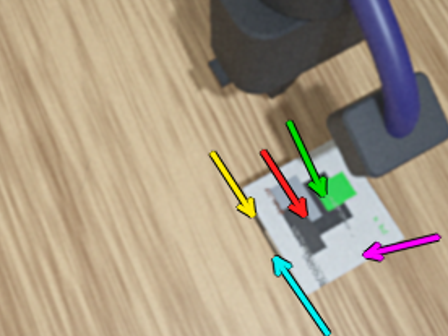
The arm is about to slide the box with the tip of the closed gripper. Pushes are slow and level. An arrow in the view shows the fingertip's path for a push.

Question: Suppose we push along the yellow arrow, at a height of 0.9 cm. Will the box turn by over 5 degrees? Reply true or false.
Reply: true

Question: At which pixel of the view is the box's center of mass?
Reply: (319, 216)

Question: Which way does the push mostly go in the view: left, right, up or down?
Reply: down
